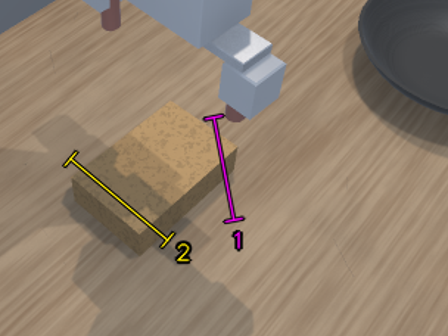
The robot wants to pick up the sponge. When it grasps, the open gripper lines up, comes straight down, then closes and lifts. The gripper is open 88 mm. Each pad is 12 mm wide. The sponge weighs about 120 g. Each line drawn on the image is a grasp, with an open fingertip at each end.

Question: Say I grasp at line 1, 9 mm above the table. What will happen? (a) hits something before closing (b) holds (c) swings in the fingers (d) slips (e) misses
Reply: d
